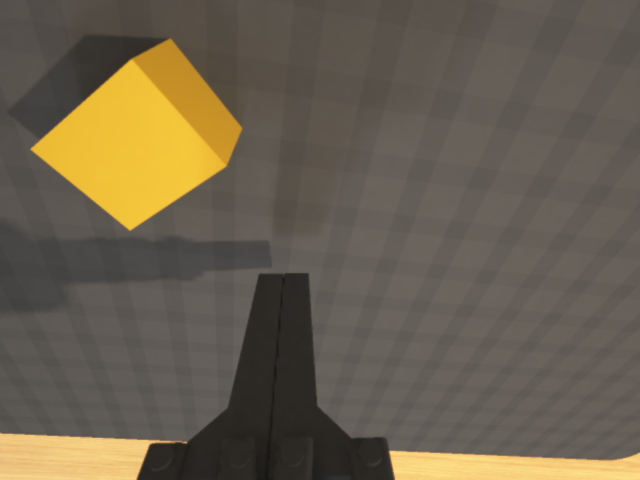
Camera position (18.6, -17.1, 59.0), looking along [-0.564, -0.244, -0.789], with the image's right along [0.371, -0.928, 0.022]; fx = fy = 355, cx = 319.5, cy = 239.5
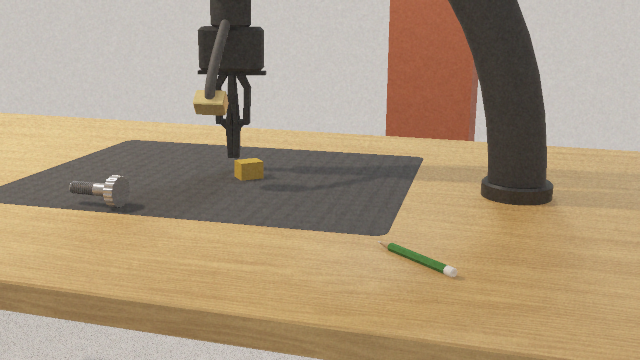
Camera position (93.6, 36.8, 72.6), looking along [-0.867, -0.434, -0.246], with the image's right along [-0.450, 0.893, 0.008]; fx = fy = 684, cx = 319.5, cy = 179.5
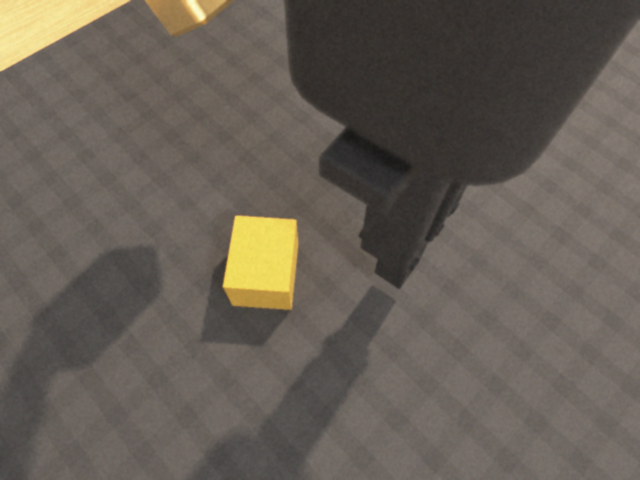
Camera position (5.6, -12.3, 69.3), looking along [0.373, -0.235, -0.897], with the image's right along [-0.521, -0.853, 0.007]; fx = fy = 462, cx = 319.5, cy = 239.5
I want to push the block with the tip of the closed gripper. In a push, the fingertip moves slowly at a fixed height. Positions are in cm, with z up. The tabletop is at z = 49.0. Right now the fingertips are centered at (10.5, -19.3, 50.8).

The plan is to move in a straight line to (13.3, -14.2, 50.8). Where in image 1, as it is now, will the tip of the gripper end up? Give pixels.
(124, 162)

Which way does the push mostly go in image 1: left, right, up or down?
left

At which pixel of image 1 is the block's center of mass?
(149, 137)

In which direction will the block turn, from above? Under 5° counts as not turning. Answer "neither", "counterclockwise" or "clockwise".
clockwise
